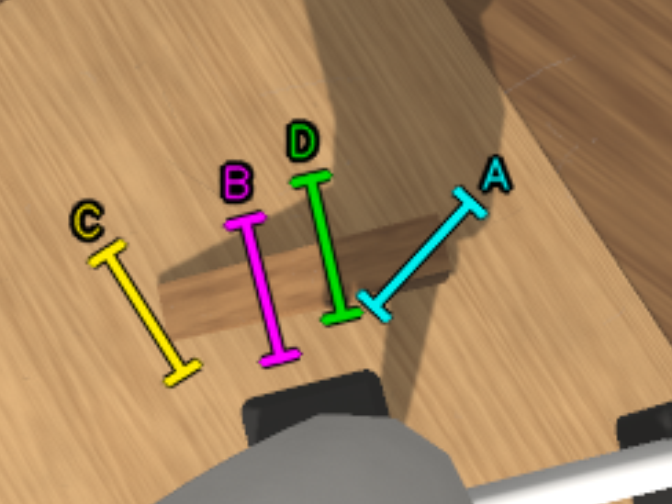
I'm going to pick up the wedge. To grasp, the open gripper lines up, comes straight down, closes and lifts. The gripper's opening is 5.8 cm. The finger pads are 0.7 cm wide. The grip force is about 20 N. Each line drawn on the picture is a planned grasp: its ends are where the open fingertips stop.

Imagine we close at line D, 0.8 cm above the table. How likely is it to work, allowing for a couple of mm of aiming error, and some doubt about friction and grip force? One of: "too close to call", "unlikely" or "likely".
likely
